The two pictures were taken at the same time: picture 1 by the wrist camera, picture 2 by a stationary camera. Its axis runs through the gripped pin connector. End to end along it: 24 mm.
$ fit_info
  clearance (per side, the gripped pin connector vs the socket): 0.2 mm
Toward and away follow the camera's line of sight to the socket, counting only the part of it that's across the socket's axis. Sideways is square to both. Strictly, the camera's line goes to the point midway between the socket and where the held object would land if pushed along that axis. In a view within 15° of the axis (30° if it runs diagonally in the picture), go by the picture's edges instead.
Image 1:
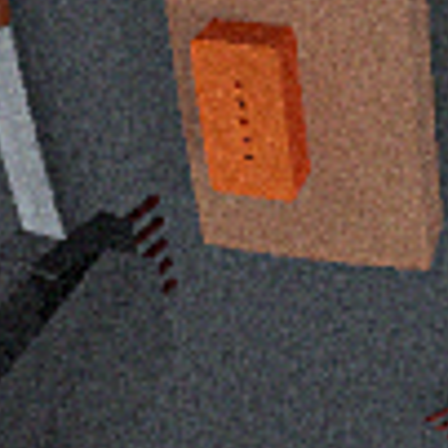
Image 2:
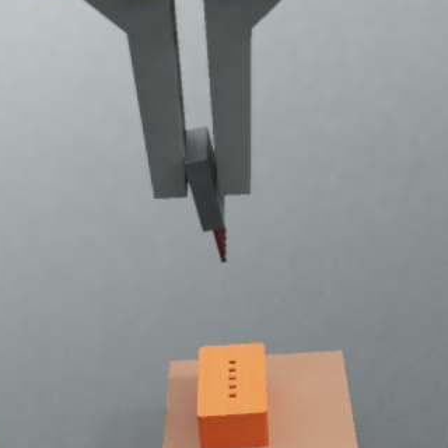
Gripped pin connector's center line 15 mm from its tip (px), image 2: (206, 182)
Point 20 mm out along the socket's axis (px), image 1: (197, 184)
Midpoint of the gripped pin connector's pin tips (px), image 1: (165, 240)
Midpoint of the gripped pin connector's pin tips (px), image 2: (224, 246)
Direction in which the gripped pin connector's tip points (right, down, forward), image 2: [0.18, 0.86, 0.47]
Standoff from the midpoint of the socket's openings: 33.5 mm
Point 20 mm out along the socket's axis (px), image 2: (226, 300)

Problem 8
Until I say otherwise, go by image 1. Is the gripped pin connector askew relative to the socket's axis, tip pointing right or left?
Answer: Right
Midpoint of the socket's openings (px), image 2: (232, 378)
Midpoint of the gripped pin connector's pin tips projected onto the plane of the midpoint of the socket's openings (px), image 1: (245, 129)
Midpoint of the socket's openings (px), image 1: (242, 123)
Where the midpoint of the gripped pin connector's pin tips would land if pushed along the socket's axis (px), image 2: (233, 380)
